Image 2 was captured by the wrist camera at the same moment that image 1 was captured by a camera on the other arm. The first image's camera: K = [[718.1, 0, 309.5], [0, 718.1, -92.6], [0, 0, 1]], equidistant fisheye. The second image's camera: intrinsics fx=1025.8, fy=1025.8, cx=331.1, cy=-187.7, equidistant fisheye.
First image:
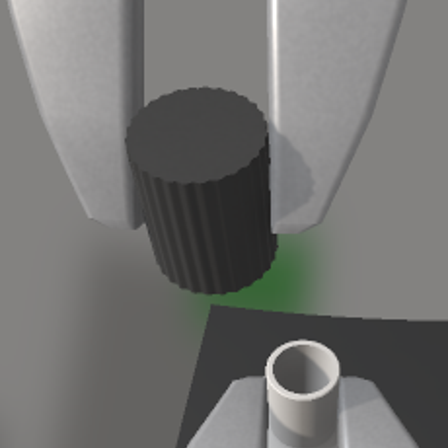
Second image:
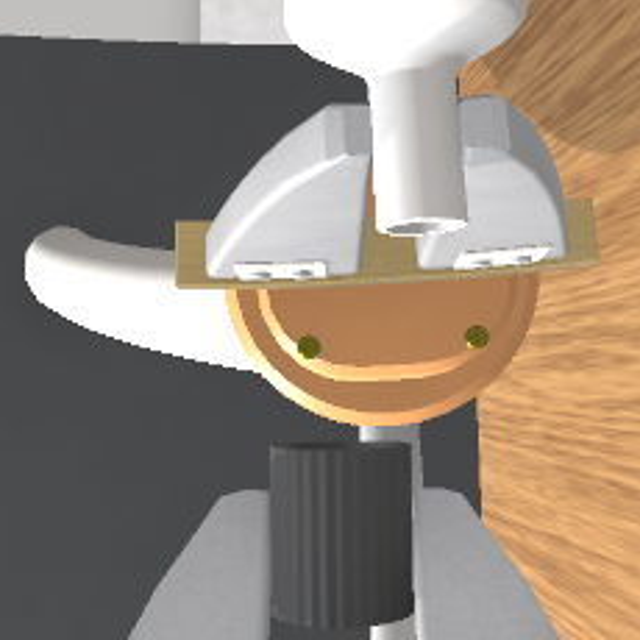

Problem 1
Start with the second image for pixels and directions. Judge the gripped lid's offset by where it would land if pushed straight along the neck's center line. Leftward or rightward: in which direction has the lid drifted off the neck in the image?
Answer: Leftward
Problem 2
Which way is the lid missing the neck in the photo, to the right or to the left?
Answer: It's missing it to the left.
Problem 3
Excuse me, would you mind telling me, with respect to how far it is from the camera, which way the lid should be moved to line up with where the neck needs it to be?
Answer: Farther from the camera
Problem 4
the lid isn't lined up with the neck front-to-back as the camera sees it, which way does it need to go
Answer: back, away from the camera
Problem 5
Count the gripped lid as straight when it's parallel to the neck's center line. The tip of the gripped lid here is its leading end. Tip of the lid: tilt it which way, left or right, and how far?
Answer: 2° to the left
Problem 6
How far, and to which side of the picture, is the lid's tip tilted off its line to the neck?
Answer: 2° to the right
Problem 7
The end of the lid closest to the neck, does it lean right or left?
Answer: It leans right.
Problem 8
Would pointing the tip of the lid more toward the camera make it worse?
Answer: Yes
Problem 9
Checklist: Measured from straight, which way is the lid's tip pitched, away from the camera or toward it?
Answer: The tip is pitched 2° toward the camera.
